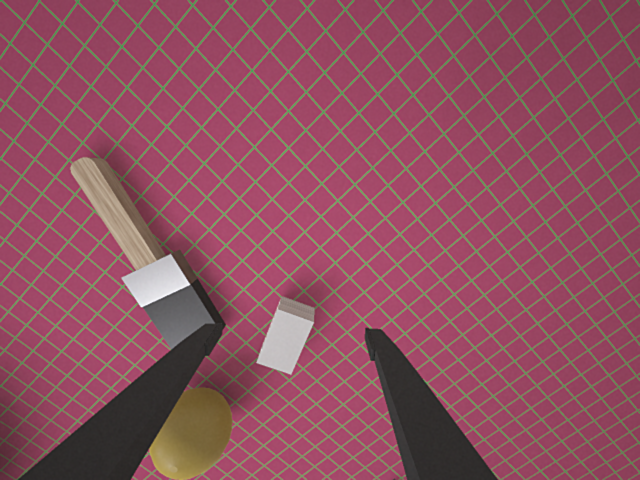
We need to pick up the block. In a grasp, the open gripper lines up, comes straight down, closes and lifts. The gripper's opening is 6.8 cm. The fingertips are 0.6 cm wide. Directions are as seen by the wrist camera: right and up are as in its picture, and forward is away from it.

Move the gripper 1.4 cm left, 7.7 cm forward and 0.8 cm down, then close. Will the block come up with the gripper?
No.

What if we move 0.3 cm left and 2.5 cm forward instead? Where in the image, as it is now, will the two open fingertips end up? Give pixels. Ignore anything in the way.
[233, 313] and [352, 317]

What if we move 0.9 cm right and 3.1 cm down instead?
[241, 392] and [382, 396]

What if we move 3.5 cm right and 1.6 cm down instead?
[295, 360] and [437, 365]
